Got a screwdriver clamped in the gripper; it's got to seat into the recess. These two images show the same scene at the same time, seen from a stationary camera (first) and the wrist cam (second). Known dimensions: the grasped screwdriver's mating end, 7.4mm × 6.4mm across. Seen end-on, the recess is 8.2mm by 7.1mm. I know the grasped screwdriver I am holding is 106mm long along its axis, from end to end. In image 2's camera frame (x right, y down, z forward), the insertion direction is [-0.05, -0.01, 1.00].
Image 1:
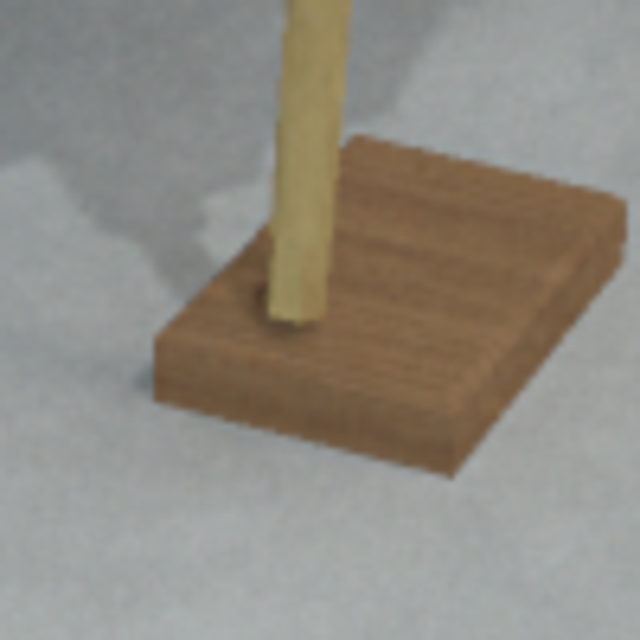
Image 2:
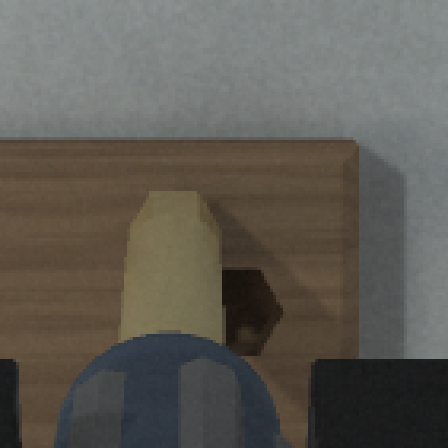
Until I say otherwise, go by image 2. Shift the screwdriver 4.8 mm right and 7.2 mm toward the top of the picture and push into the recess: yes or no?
No. That move goes the wrong way. Tilt the screwdriver's back end 9° toward the top of the picture, pivoting on its tip. Shift the screwdriver 4.8 mm right and 7.2 mm toward the bottom of the picture. Then push it straight in.
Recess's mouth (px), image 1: (283, 294)
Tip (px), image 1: (295, 313)
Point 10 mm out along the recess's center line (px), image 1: (283, 220)
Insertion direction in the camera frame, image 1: [-0.06, 0.80, 0.60]
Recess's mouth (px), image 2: (234, 311)
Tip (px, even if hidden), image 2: (174, 227)
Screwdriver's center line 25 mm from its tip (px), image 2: (172, 311)
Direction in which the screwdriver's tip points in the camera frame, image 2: [-0.04, -0.16, 0.99]
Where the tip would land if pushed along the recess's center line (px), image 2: (174, 224)
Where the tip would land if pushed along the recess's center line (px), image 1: (295, 332)
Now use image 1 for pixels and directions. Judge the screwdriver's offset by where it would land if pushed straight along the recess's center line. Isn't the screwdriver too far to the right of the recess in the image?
Yes
